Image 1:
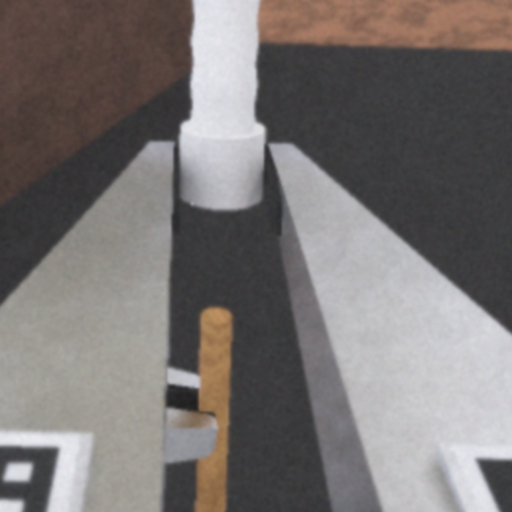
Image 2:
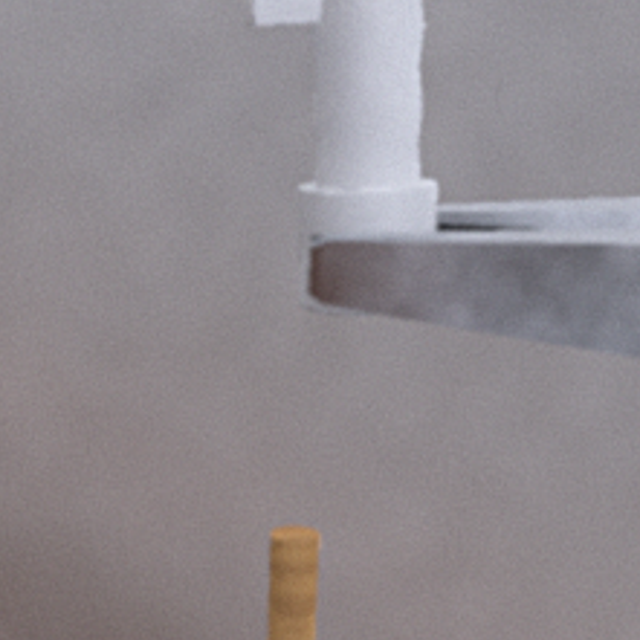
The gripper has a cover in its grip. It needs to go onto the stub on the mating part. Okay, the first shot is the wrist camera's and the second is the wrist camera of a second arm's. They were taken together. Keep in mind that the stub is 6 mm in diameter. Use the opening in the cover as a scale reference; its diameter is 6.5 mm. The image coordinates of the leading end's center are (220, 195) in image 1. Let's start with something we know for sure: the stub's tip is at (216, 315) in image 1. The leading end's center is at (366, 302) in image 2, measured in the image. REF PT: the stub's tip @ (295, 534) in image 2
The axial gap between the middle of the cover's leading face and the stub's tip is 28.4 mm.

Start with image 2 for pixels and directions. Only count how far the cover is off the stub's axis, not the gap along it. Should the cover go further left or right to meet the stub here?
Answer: left
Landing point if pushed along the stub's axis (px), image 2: (353, 537)
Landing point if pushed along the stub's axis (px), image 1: (216, 335)
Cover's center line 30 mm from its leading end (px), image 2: (366, 14)
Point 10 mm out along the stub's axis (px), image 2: (298, 455)

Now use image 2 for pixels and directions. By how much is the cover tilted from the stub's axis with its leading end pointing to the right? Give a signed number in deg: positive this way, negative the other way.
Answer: +3
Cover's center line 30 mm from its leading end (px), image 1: (225, 33)
